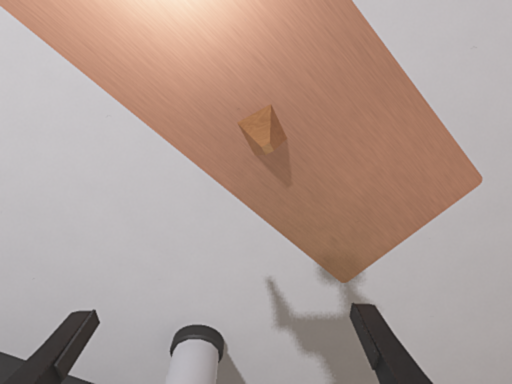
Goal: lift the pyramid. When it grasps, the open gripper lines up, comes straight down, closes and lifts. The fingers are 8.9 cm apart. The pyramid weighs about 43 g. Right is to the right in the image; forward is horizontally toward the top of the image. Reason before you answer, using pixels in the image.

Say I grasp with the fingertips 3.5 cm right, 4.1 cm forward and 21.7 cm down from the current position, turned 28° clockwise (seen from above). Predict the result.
Open fingertips: (236, 97) and (307, 136)
Their height above the table: 1.5 cm
Way in: clear.
The fingers overlap it by 3.5 cm from their tips.
They meet a corner or a slope.
That's too steep for friction to hold.
Answer: It slips out as the fingers close.
